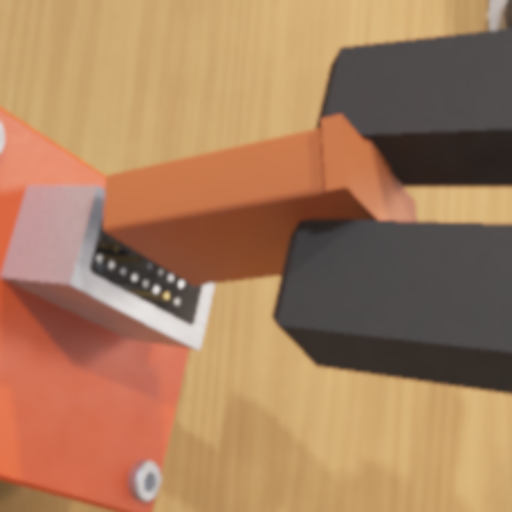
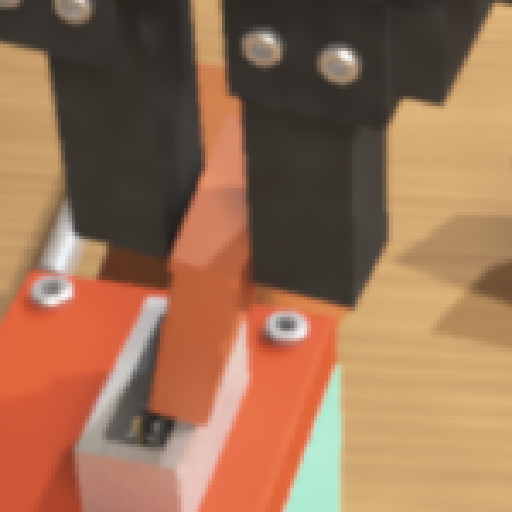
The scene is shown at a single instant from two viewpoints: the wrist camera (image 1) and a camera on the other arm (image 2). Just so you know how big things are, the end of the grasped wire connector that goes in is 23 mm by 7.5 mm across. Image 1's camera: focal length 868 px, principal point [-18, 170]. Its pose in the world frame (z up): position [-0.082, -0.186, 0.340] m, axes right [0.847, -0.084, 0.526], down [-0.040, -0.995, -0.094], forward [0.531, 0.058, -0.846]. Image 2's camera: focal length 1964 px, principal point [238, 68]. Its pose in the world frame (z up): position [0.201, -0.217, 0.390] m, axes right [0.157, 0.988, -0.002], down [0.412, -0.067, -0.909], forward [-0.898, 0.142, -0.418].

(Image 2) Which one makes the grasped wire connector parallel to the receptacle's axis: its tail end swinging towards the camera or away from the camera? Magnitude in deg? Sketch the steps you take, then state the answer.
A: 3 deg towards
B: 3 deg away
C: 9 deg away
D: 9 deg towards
Leading end at [201, 350]
20 mm back along its center line: [223, 242]
If it were straight, that would be at [190, 225]
The difference has a component of 16.8 px towards the camera
At about 5.38 px/mm, that's 16.8 / 5.38 = 3.1 mm
Its tail end leans asin(3.1 / 20) = 9° that way, so its leading end points away from the camera
Final answer: C

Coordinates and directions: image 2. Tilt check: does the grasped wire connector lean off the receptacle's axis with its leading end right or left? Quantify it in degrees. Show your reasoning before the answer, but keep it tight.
Leading end at [201, 350]
20 mm back along its center line: [223, 242]
If it were straight, that would be at [190, 225]
The difference has a component of 30.1 px right
At about 8.47 px/mm, that's 30.1 / 8.47 = 3.6 mm
Its tail end leans asin(3.6 / 20) = 10° that way, so its leading end points left
Final answer: 10 deg left

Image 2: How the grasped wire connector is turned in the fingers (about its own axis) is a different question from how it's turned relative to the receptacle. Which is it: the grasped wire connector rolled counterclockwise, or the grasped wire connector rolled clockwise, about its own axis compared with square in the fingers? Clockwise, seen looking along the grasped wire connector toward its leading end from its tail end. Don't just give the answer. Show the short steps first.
Across its leading end, its midline runs from [172, 341] to [230, 358]
Square in the fingers, that would run from [174, 338] to [229, 361]
So it's rolled about 8° counterclockwise
Final answer: Counterclockwise

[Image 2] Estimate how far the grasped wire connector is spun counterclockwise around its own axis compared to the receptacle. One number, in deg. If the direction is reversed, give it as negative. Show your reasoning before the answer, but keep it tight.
Across its leading end, its midline runs from [172, 341] to [230, 358]
Matched to the receptacle, that would run from [173, 340] to [230, 359]
So it's rolled about 2° counterclockwise
Final answer: +2

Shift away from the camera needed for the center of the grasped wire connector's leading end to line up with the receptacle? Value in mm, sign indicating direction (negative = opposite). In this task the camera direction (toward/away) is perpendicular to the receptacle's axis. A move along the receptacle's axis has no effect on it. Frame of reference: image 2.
-2.4

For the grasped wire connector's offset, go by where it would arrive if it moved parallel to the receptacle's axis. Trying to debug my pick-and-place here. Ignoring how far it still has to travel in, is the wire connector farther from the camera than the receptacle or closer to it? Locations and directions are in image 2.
Farther
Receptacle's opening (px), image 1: [151, 272]
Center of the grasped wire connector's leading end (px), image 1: [151, 233]
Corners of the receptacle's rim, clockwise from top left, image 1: [104, 210], [206, 273], [193, 328], [88, 271]
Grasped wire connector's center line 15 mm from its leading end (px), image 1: [264, 214]
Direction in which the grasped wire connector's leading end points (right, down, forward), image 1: [-0.76, 0.19, 0.62]
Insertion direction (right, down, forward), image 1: [-0.66, 0.02, 0.75]
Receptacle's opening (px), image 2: [162, 378]
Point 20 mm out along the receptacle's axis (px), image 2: [149, 254]
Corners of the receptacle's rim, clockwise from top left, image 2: [161, 311], [220, 320], [164, 450], [100, 439]
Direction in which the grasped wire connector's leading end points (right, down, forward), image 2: [-0.14, 0.73, 0.67]
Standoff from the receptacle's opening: 1.8 mm
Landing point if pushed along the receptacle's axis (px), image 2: [202, 360]
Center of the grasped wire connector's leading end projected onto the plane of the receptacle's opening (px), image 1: [140, 233]
